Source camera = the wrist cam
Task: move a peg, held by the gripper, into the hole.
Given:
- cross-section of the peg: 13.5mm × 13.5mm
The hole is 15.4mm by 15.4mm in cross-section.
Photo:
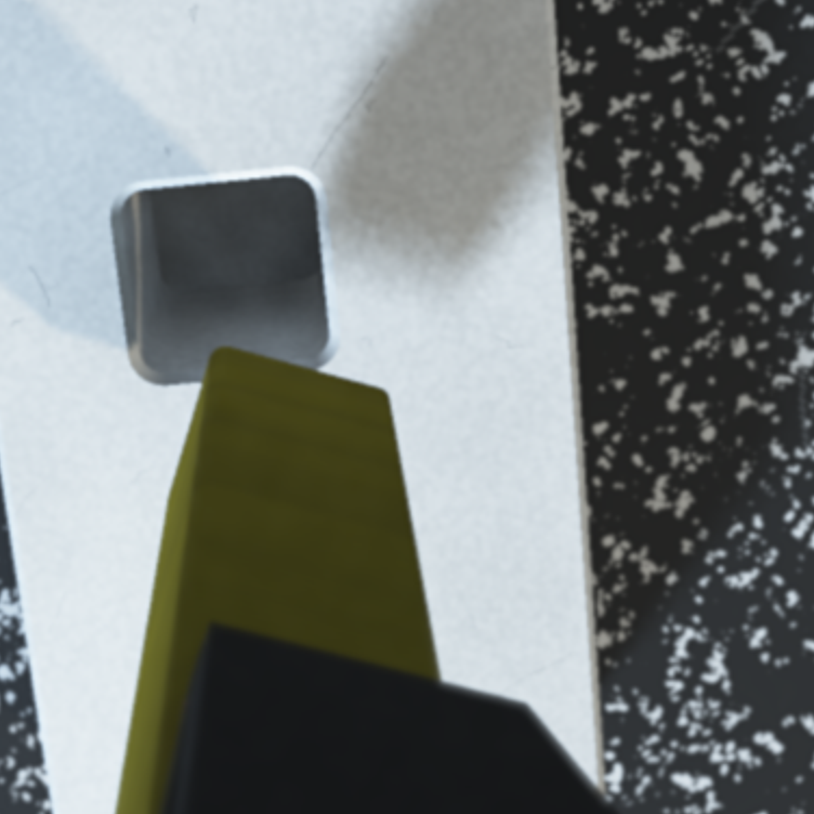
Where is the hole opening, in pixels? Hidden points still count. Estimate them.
(226, 278)

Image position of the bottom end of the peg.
(278, 451)

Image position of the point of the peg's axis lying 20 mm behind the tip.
(277, 609)

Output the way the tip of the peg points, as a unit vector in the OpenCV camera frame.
[-0.02, -0.19, 0.98]

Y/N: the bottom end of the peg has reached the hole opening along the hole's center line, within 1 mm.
no

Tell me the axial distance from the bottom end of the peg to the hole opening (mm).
10.5 mm

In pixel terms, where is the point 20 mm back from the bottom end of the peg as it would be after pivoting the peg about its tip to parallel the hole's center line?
(277, 609)

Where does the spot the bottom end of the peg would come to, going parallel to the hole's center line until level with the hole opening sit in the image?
(278, 390)

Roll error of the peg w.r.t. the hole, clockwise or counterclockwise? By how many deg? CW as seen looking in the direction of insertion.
clockwise, 22 degrees

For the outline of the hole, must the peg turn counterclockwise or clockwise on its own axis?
counterclockwise

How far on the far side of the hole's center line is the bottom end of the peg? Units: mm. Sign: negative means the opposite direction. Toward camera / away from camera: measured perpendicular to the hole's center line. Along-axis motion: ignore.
9.2

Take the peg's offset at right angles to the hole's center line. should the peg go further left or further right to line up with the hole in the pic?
further left

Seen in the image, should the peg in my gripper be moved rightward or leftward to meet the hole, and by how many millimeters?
Leftward, 4.7 mm
